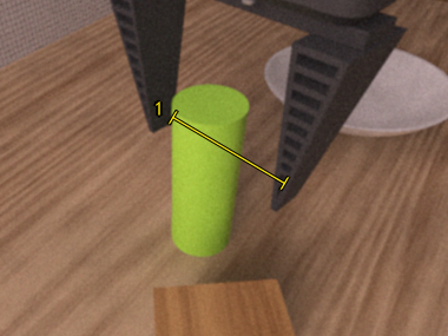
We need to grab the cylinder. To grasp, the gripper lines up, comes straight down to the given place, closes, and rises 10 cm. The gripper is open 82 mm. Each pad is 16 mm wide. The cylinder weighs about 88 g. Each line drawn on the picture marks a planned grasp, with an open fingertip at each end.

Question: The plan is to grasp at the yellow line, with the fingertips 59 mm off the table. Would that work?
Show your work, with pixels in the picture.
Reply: Open fingertips: (172, 117) and (284, 183)
Way in: clear.
The fingers overlap it by 34 mm from their tips.
Width at the pads: 35 mm
Once gripped, the pads press on it about 10° from head-on.
Weight: about 88 g
Center of mass: (204, 177), 14 mm horizontally from the middle of where it's gripped
The pads can hold that.
Answer: Yes
